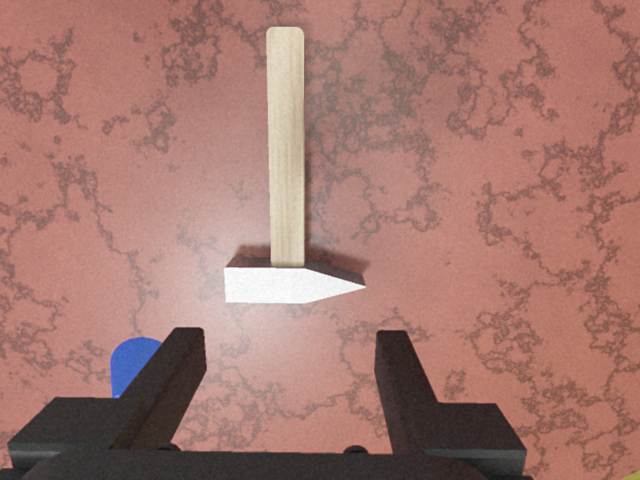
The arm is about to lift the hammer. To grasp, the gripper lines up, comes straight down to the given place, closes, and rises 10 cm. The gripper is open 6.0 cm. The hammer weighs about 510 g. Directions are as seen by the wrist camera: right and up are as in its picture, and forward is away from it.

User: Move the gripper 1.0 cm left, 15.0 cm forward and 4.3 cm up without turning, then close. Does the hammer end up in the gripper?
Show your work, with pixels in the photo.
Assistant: Open fingertips: (253, 235) and (332, 236)
Their height above the table: 0.9 cm
Way in: clear.
The fingers overlap it by 1.1 cm from their tips.
Width at the pads: 2.4 cm
Once gripped, the pads press on it head-on.
Weight: about 510 g
Center of mass: (284, 268), 2.6 cm horizontally from the middle of where it's gripped
The pads can hold that.
Answer: Yes.
